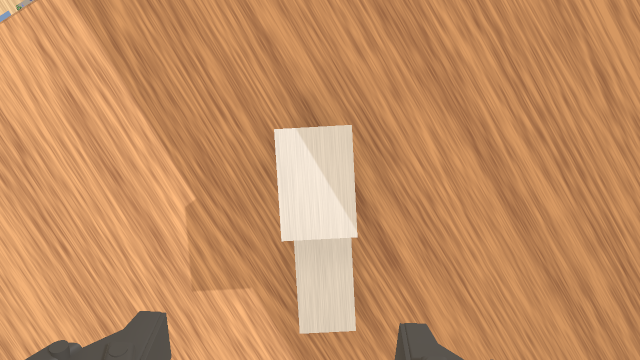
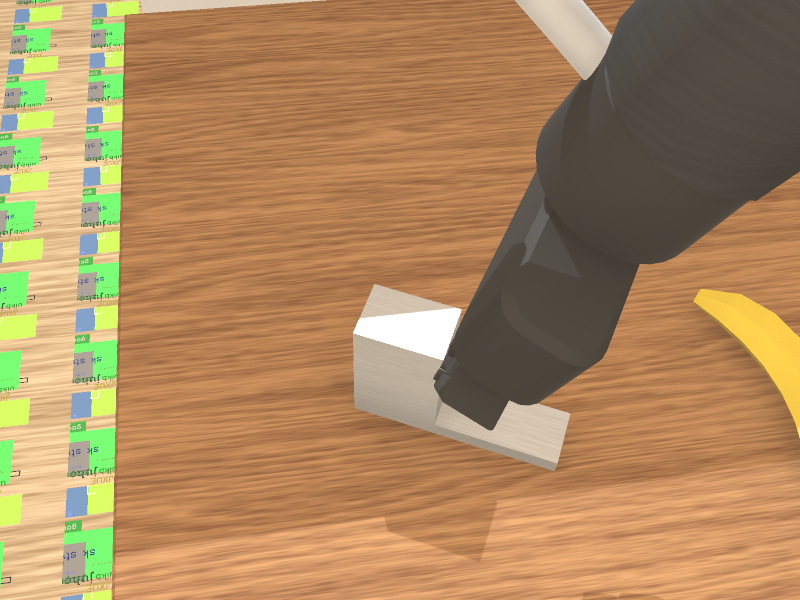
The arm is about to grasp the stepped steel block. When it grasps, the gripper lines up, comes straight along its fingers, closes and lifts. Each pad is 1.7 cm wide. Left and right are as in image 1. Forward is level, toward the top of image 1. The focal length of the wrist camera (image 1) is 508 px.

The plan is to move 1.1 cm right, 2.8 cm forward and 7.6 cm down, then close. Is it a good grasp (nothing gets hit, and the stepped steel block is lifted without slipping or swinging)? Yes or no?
Yes
